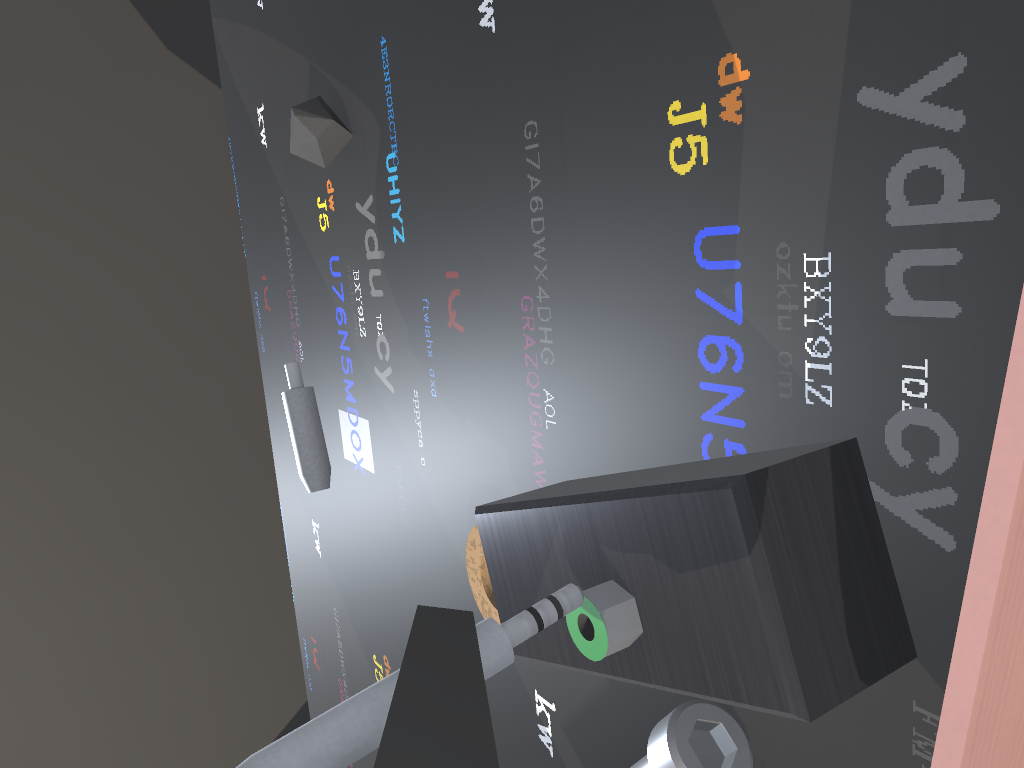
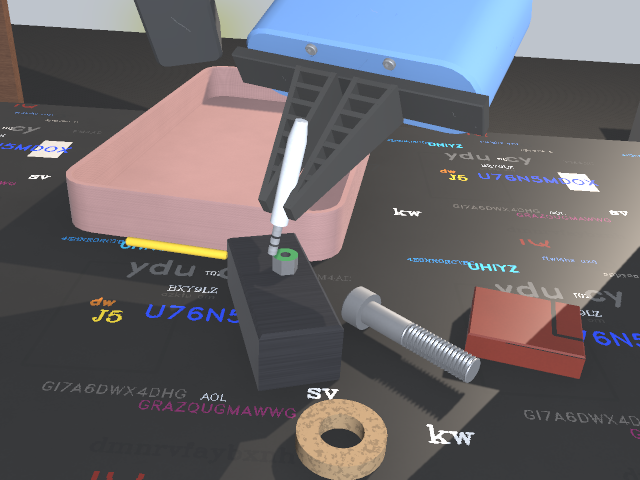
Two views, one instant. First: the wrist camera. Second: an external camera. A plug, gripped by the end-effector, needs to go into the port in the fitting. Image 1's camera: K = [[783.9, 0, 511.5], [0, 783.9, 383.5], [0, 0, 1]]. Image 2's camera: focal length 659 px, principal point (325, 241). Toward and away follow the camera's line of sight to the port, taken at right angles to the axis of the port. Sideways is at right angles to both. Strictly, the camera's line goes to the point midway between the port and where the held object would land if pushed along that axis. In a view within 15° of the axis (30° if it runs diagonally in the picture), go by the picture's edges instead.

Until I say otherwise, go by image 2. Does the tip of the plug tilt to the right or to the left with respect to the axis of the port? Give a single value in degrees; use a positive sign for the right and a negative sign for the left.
-10

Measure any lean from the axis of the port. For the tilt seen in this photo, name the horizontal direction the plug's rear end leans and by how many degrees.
Right, 10°

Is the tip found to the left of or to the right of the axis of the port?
Left

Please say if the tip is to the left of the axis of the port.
Yes

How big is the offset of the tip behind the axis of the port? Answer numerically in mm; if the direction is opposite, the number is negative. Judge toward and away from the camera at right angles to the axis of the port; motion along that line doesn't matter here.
0

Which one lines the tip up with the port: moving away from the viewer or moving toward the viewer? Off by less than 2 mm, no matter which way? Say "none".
none
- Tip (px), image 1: (578, 592)
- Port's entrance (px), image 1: (586, 627)
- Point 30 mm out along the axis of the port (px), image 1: (396, 705)
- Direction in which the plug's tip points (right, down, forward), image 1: [0.81, -0.33, 0.49]
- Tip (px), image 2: (271, 254)
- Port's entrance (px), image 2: (285, 254)
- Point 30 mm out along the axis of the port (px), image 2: (287, 183)
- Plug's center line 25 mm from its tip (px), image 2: (284, 196)
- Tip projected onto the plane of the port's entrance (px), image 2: (271, 254)
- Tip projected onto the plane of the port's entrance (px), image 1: (580, 592)

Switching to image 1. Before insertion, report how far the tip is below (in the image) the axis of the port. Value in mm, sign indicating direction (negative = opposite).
-5
